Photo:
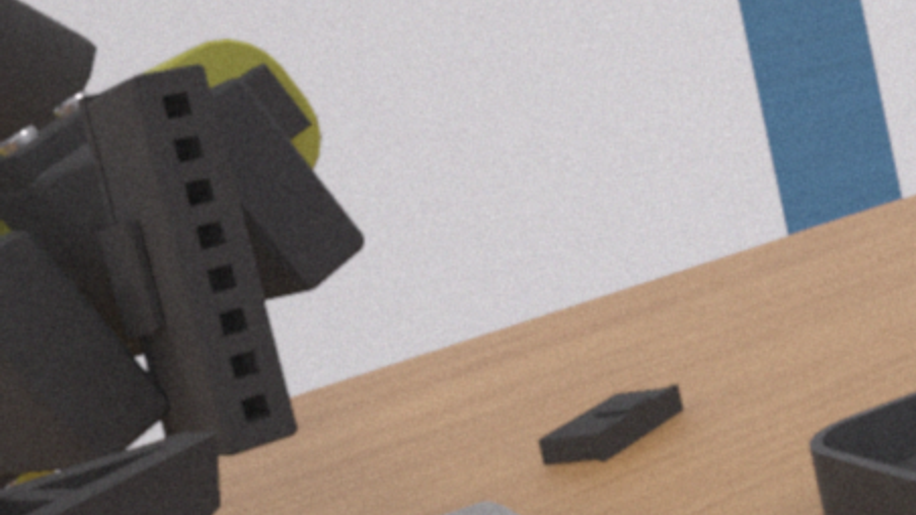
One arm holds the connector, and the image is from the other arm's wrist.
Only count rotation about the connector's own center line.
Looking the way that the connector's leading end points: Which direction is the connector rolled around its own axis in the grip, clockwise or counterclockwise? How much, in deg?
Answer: counterclockwise, 24°
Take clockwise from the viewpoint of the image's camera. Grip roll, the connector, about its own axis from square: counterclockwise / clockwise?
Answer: clockwise
